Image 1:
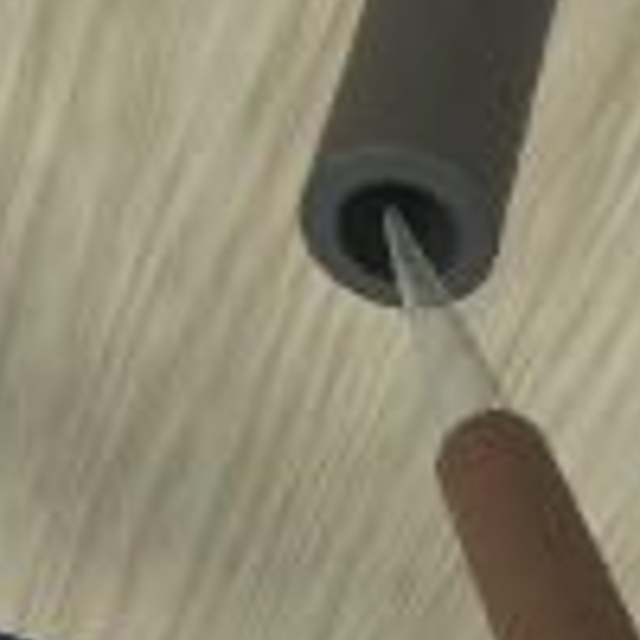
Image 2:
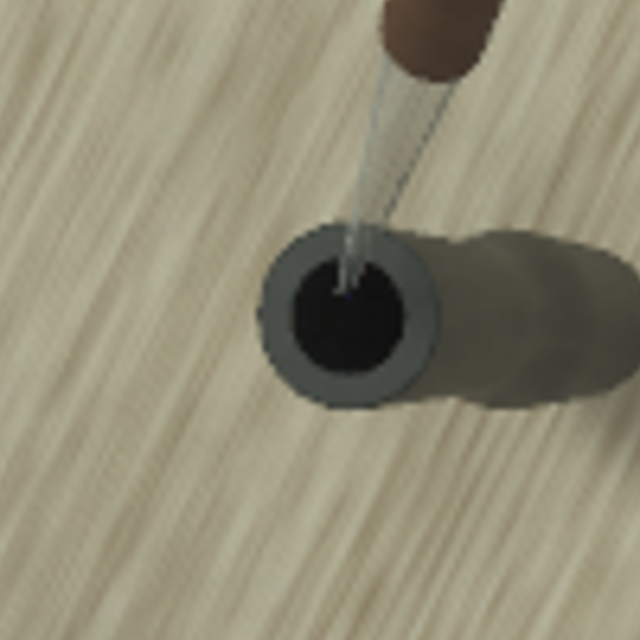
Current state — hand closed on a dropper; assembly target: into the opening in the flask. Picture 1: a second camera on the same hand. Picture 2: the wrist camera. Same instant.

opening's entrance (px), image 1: [397, 233]
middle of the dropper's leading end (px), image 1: [390, 215]
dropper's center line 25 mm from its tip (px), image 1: [436, 325]
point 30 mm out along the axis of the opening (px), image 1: [321, 507]
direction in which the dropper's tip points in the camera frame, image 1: [-0.21, -0.50, 0.84]
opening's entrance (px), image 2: [347, 316]
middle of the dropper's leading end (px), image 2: [344, 290]
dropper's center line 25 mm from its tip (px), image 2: [383, 176]
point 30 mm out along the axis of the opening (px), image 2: [242, 314]
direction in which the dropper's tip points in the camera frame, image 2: [-0.21, 0.21, 0.95]
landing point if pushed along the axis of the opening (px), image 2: [346, 290]
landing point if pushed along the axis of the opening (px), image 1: [391, 210]
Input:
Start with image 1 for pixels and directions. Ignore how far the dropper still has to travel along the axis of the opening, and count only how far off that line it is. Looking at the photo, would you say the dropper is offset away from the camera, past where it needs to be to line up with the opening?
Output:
No
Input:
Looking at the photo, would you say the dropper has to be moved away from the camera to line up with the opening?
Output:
Yes
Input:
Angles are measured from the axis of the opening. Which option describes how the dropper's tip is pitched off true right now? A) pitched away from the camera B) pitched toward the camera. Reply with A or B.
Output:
A
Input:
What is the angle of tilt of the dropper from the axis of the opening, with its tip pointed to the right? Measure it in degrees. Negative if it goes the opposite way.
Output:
-11
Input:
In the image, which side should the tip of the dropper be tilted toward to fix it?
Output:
Right
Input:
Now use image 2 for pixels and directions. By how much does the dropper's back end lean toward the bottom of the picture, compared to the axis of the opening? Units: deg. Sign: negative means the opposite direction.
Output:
-18
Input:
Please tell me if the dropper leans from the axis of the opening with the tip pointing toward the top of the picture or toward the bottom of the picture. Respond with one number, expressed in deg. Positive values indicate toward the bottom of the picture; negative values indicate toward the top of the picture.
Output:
18
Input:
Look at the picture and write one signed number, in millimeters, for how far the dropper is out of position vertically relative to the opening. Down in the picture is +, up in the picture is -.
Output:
-2.2 mm
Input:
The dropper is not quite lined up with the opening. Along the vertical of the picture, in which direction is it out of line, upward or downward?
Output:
Upward
